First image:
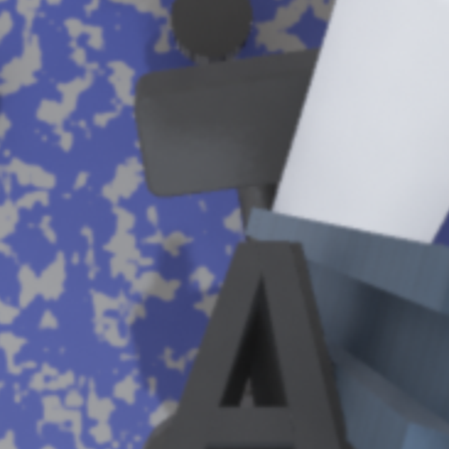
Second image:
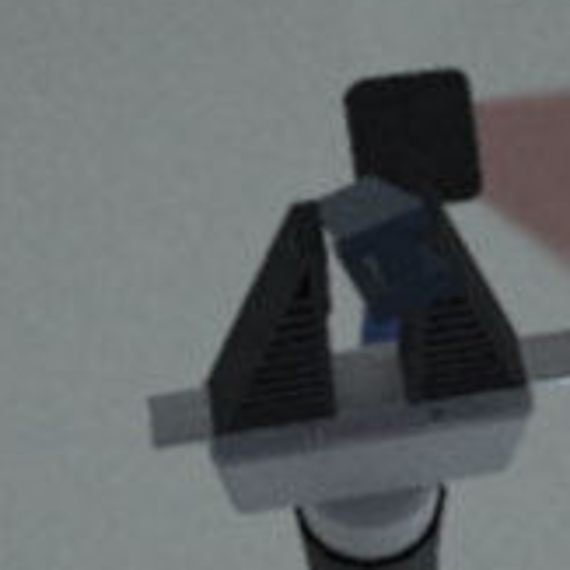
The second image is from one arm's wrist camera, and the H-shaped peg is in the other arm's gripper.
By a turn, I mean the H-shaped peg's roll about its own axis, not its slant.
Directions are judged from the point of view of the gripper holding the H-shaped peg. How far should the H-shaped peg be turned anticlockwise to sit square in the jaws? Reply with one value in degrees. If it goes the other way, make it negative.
16.1
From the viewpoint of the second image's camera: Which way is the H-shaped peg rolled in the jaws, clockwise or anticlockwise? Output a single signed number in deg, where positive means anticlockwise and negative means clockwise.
16.1
